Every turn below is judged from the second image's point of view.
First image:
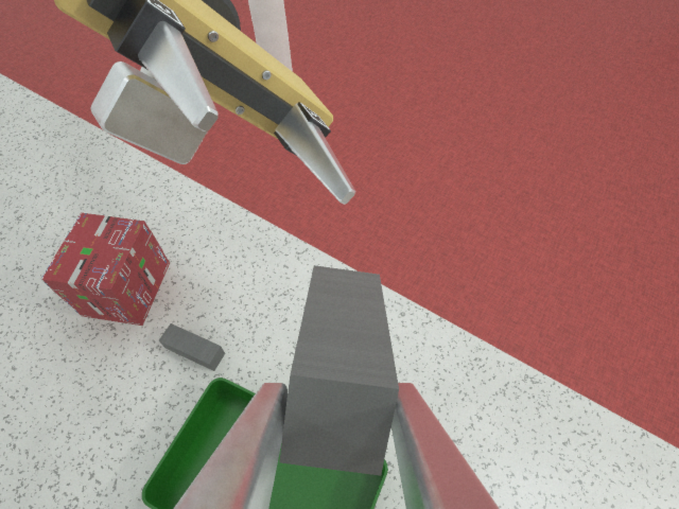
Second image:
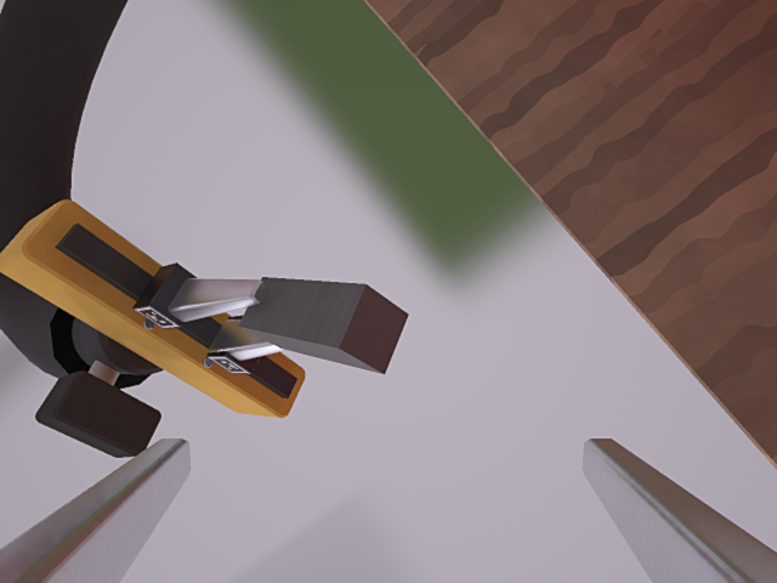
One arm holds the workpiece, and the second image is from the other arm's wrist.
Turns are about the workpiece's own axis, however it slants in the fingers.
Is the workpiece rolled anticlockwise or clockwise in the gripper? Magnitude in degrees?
7.9° anticlockwise
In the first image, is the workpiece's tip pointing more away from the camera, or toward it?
Away
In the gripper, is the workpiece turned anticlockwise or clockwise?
Anticlockwise
